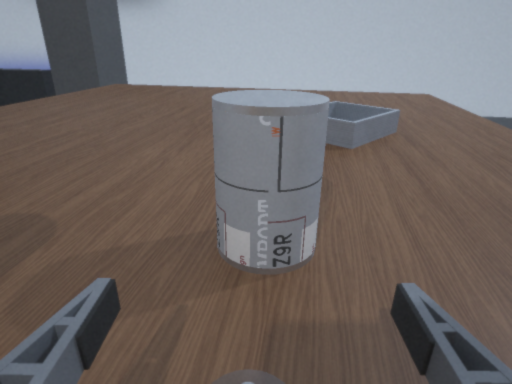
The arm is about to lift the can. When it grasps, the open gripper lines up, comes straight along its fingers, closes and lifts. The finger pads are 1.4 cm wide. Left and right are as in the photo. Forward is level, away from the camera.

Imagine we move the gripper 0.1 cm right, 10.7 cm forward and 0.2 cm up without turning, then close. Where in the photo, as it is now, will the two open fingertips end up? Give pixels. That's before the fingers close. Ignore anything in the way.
(180, 181) and (334, 183)

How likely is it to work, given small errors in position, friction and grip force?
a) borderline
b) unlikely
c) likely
a
